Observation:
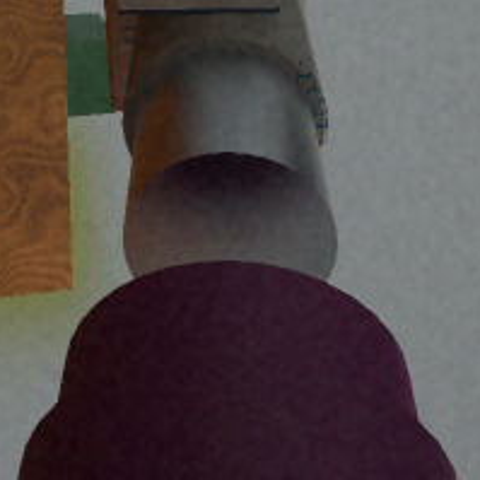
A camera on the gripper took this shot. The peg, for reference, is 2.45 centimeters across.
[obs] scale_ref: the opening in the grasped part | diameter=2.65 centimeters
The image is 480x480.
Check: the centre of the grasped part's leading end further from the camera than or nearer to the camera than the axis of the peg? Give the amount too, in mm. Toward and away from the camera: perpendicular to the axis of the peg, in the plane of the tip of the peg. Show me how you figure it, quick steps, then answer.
Leading end at x=234, y=384, peg at x=229, y=243
Gap along the axis ≈ 20.4 mm
Pushed straight on, it lands at x=228, y=228
Its miss has a component of 15.1 px nearer to the camera
Scale that way ≈ 7.29 px/mm
Offset = 15.1 / 7.29 = 2.1 mm
So: Nearer, 2.1 mm

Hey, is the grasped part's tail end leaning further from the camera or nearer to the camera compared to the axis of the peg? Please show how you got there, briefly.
If it were straight, the grasped part would be seen about 48° from end-on
It's seen about 54° from end-on
Its tail end leans 54 - 48 = 6° further from the camera, so its leading end points nearer to the camera
So: Further
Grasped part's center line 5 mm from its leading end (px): x=234, y=438
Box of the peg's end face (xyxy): [122, 153, 336, 328]
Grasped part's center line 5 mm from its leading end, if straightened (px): x=236, y=434
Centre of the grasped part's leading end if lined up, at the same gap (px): x=235, y=401
